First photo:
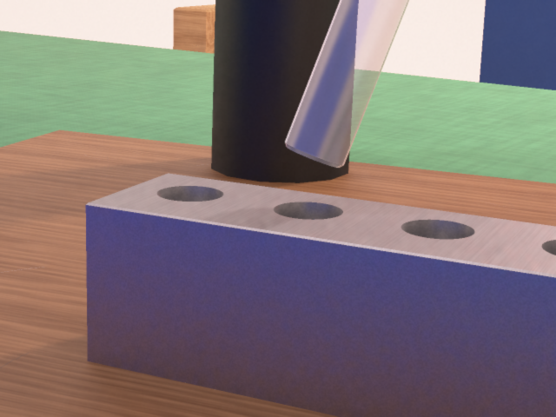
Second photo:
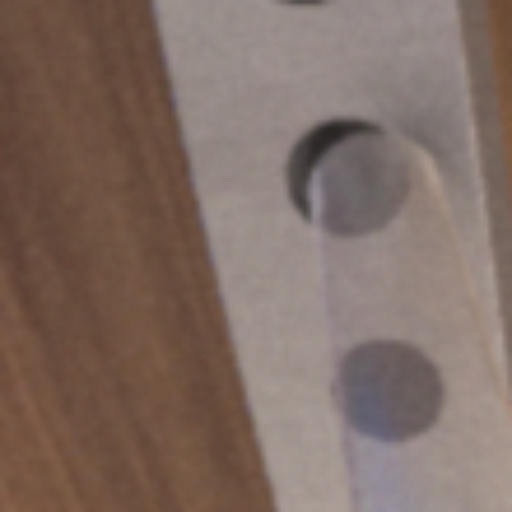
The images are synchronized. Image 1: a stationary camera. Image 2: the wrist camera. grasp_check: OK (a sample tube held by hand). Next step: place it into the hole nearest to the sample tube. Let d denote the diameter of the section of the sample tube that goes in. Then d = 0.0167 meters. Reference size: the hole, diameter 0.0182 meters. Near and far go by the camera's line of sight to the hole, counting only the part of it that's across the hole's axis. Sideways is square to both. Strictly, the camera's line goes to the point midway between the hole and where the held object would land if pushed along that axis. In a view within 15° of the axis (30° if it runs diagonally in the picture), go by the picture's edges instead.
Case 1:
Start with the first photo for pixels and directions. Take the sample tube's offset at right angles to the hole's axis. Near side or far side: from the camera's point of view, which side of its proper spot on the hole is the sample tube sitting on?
Far side
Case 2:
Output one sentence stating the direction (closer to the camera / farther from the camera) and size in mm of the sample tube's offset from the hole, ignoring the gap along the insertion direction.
The sample tube is 7 mm farther from the camera.
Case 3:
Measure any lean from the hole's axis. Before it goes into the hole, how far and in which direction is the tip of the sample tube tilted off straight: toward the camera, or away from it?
7° toward the camera
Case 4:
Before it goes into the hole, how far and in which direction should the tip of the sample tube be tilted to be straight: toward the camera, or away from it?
7° away from the camera
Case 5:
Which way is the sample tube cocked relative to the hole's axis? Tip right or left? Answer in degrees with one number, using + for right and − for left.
-19
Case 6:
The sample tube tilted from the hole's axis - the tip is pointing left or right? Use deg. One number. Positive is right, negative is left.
-19
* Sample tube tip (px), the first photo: (313, 157)
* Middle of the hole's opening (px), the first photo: (308, 210)
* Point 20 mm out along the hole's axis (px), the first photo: (311, 134)
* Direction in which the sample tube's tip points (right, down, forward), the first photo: [-0.36, 0.92, 0.13]
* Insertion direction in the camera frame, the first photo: [-0.03, 0.97, 0.25]
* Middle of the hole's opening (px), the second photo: (347, 178)
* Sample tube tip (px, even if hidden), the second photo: (373, 184)
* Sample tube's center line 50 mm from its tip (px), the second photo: (429, 438)
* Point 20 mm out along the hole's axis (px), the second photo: (317, 220)
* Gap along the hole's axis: 13 mm
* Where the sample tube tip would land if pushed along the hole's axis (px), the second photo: (388, 160)
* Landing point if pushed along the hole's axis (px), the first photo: (311, 204)
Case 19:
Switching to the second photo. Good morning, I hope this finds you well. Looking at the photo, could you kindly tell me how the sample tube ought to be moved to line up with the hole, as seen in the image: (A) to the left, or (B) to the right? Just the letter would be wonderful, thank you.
A
